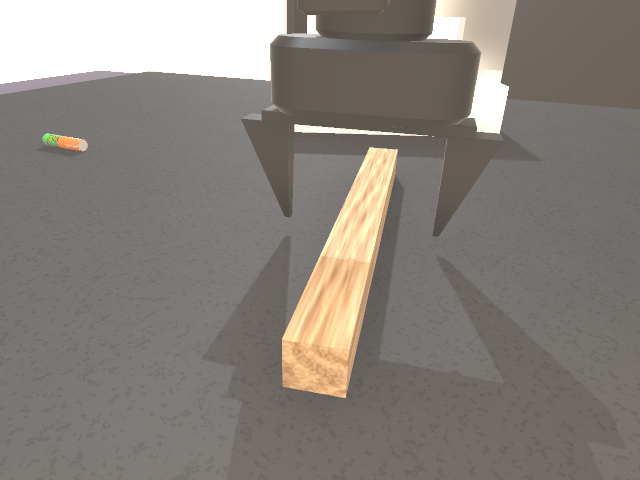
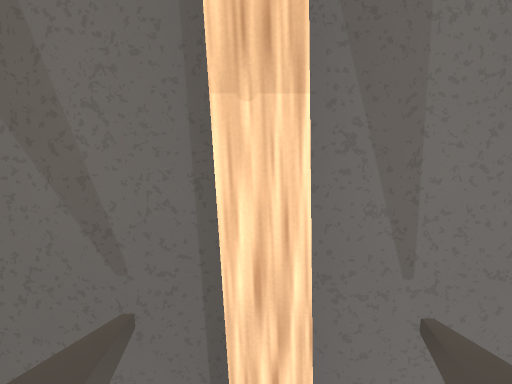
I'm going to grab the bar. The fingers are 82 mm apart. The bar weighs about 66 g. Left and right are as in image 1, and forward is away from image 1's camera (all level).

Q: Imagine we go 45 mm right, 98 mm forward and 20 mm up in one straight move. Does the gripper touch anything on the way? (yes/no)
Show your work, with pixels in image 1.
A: Path of the gripper's tip: (359, 225) to (410, 146)
Height above the table: 8 mm to 28 mm
Nothing is in the way.
Answer: no
